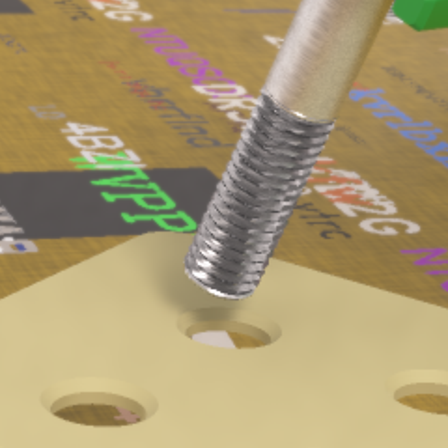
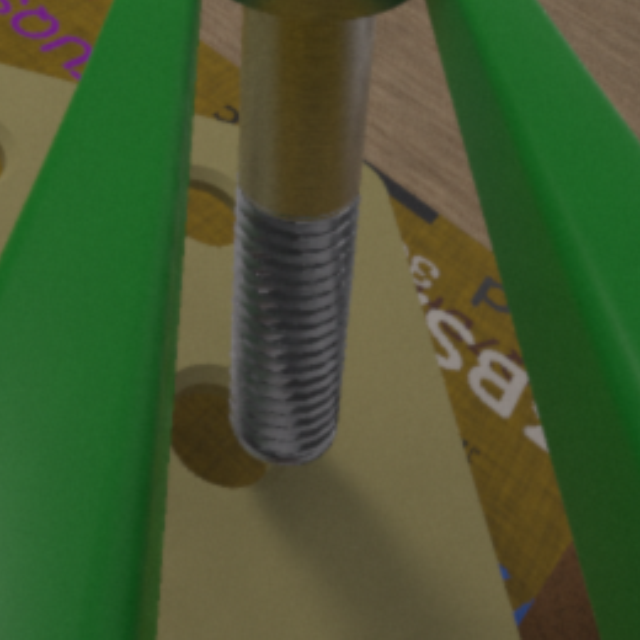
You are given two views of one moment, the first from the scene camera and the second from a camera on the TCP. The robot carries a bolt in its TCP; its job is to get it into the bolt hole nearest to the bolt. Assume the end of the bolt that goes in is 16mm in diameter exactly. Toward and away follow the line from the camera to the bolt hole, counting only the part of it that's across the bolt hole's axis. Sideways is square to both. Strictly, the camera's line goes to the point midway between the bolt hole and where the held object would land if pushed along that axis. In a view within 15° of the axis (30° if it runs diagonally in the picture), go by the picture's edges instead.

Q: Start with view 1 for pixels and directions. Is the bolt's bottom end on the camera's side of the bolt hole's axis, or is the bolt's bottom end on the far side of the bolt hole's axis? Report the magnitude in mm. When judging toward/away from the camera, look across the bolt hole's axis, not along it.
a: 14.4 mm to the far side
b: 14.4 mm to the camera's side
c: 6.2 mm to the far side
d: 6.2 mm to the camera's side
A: c
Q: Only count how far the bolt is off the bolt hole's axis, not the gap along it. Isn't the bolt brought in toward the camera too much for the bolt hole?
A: No
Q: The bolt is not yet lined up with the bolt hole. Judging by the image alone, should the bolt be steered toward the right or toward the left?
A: Toward the right
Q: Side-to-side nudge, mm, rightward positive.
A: 3.1 mm
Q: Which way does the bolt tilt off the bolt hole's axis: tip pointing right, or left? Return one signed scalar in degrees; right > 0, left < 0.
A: -17
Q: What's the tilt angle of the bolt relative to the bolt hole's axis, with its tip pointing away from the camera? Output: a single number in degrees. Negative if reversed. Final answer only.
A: 11
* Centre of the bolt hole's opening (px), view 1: (229, 327)
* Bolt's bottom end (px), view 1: (218, 277)
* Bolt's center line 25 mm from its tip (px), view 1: (264, 178)
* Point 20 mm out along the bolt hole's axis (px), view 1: (238, 234)
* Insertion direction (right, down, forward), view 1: [-0.13, 0.92, 0.37]
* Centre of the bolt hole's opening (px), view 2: (224, 424)
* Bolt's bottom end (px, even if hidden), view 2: (283, 420)
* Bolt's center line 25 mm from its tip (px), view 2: (291, 291)
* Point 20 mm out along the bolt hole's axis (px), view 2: (275, 334)
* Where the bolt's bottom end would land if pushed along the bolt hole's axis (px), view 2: (262, 455)
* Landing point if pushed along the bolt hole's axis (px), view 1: (214, 314)
